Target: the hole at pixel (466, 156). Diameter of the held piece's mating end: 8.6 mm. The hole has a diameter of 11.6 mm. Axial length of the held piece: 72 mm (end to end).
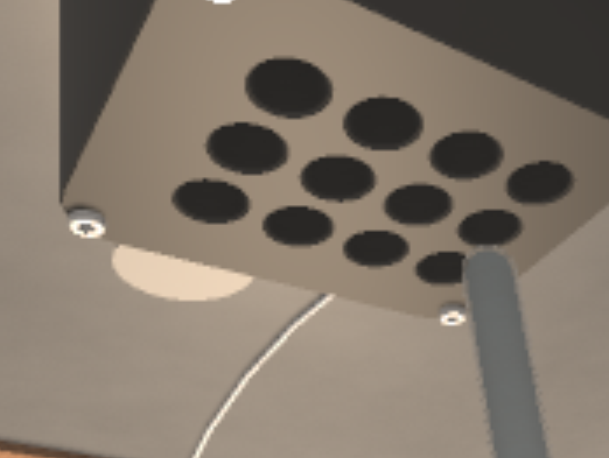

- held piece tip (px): (485, 252)
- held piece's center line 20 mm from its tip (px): (503, 355)
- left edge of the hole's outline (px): (432, 159)
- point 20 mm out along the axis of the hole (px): (480, 259)
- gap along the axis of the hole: 2.38 cm
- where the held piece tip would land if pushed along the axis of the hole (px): (468, 123)
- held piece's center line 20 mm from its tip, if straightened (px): (500, 368)
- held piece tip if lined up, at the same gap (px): (482, 280)
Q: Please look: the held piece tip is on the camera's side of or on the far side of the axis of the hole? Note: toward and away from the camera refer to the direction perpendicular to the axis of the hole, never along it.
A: camera's side
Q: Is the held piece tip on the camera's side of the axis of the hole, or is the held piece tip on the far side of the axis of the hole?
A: camera's side
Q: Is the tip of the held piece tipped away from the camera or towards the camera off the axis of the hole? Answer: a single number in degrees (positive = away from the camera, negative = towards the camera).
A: 10
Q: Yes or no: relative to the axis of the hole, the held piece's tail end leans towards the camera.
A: yes
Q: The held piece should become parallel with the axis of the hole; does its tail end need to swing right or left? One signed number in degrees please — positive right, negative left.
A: -2
